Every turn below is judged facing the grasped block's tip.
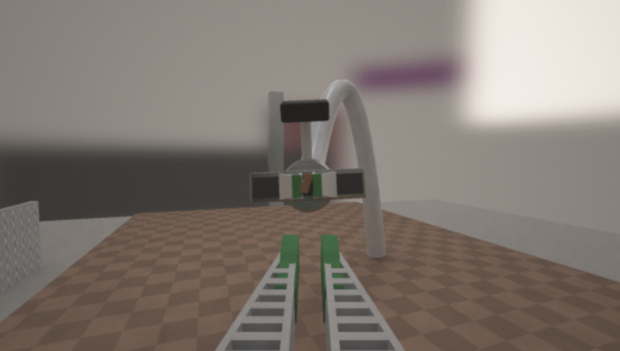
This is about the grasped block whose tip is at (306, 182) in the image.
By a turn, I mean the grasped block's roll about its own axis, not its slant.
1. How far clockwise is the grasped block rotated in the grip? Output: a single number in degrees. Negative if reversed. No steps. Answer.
19
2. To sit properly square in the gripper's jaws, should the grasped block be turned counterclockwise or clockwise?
Counterclockwise
